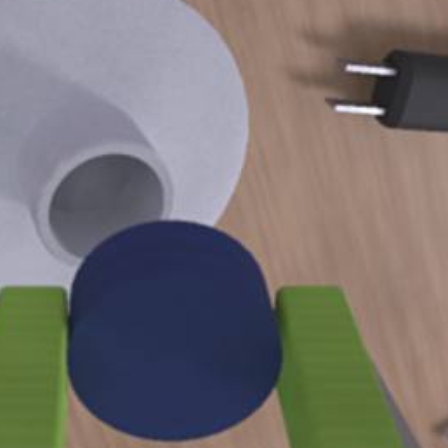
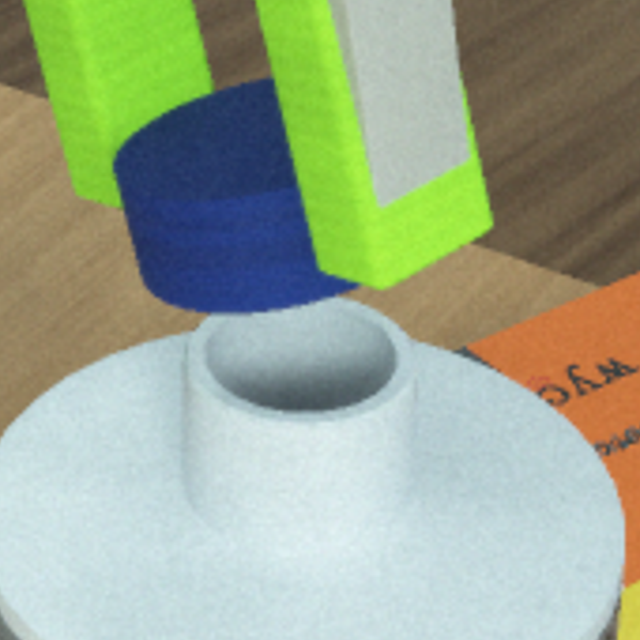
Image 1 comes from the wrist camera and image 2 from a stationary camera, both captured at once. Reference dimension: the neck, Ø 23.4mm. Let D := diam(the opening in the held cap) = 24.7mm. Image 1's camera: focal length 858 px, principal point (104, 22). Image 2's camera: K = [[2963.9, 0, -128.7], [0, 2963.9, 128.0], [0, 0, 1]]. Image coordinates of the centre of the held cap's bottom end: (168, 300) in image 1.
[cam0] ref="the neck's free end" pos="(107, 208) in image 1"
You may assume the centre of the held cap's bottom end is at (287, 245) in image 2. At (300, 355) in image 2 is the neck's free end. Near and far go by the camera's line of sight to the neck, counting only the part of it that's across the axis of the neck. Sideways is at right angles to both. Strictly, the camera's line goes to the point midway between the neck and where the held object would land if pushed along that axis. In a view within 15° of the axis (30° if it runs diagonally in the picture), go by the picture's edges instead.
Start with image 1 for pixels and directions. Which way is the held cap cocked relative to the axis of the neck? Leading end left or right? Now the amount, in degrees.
right, 15.9°

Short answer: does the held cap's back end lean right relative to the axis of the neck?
no

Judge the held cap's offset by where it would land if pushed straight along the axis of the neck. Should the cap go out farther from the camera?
No

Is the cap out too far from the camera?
Yes

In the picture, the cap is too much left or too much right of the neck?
Too much right
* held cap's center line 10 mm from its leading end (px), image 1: (173, 352)
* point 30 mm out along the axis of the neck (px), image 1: (171, 327)
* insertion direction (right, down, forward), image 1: [-0.27, -0.30, 0.91]
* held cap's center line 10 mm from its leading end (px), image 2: (264, 150)
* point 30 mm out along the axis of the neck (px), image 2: (307, 97)
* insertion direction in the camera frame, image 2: [0.05, 0.85, 0.52]
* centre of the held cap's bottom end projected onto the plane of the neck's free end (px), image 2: (283, 395)
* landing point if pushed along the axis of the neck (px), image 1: (131, 235)

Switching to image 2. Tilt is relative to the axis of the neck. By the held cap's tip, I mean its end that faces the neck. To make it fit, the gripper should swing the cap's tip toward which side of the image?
Left

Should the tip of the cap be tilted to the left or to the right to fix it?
The tip should be tilted to the left.
